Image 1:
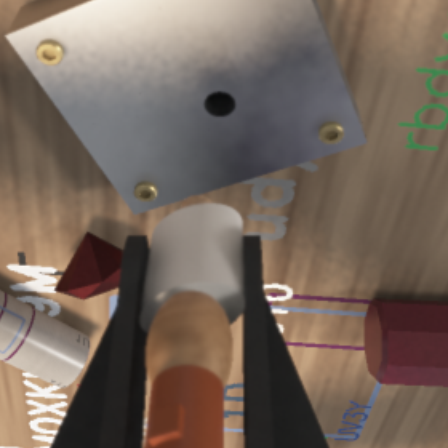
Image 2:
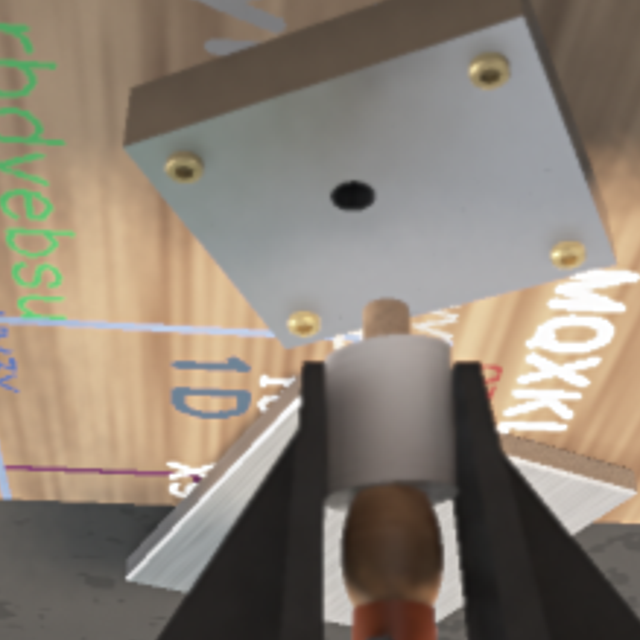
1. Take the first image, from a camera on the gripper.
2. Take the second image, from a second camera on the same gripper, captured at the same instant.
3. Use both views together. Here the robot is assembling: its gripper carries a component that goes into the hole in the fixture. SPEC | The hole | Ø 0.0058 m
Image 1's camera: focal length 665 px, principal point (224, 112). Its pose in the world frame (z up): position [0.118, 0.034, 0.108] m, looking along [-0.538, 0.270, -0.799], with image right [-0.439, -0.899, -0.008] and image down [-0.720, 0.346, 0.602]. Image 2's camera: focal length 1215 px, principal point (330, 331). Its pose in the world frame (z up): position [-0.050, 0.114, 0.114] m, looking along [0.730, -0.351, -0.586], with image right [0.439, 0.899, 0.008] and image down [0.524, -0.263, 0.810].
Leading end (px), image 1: (197, 207)
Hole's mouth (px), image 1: (219, 104)
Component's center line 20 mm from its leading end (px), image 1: (192, 298)
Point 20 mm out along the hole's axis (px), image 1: (218, 179)
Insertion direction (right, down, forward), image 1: [0.01, -0.60, 0.80]
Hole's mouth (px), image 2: (353, 196)
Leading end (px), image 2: (386, 309)
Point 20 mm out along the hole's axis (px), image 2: (356, 323)
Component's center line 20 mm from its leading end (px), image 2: (390, 475)
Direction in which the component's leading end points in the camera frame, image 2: [0.00, -0.89, 0.46]
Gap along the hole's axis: 21 mm
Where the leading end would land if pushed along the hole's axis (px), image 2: (380, 170)
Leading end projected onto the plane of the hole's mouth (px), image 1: (202, 124)

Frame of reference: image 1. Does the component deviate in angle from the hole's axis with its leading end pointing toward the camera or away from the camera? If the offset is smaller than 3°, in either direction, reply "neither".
Away

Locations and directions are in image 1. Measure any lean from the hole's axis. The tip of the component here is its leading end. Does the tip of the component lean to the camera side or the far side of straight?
It leans to the far side, by 8°.

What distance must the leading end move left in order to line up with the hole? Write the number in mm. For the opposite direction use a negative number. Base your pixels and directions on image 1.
-3

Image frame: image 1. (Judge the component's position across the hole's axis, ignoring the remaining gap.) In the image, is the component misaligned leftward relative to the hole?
Yes

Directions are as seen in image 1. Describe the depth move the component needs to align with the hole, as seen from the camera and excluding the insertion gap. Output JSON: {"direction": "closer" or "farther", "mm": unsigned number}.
{"direction": "closer", "mm": 5}

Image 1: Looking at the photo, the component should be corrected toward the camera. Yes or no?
Yes
